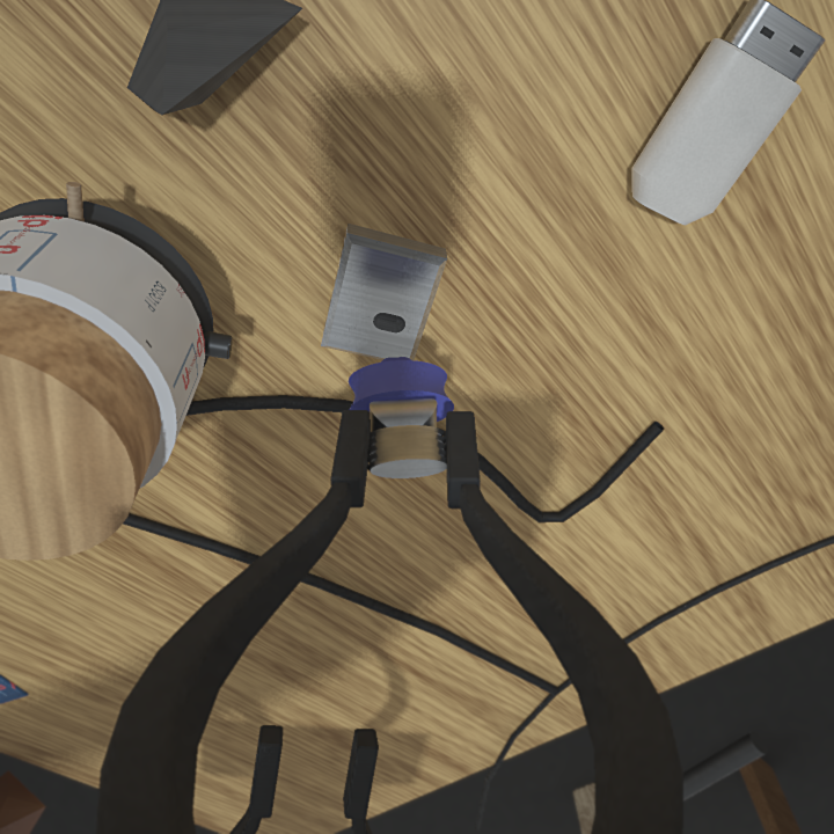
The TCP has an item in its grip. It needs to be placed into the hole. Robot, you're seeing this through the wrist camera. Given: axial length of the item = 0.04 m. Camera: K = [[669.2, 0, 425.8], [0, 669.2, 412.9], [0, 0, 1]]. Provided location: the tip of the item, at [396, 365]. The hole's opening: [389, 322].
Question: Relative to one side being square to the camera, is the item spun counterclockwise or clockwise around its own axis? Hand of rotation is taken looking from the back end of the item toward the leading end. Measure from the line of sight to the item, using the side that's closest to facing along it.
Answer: Clockwise
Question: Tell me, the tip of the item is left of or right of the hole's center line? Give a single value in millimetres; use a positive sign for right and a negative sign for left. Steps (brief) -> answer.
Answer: Leading end at [396, 365], hole at [389, 322]
Gap along the axis ≈ 25.1 mm
Pushed straight in, it lands at [395, 317]
Its miss has a component of 5.8 px right
Scale that way ≈ 3.5 px/mm
Offset = 5.8 / 3.5 = 1.7 mm
Answer: 1.7
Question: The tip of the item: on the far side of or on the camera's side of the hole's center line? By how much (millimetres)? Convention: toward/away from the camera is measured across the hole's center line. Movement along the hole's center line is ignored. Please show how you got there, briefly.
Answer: Leading end at [396, 365], hole at [389, 322]
Gap along the axis ≈ 25.1 mm
Pushed straight in, it lands at [395, 317]
Its miss has a component of 5.1 px towards the camera
Scale that way ≈ 3.09 px/mm
Offset = 5.1 / 3.09 = 1.7 mm
Answer: Camera's side, 1.7 mm
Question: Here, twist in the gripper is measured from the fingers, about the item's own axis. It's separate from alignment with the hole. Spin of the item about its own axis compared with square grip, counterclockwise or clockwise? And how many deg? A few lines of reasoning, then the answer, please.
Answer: Across its leading end, its midline runs from [379, 366] to [412, 364]
Square in the fingers, that would run from [379, 366] to [412, 364]
So it's rolled about 0°
Answer: 0°
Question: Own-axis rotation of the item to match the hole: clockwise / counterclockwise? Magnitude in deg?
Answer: Clockwise, 16°
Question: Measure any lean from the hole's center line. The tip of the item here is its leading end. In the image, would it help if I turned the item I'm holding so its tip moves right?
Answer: Yes
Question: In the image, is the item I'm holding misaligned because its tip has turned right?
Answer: No
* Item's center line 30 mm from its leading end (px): [405, 439]
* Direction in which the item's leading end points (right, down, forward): [-0.10, -0.60, 0.79]
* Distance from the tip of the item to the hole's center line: 2.3 mm
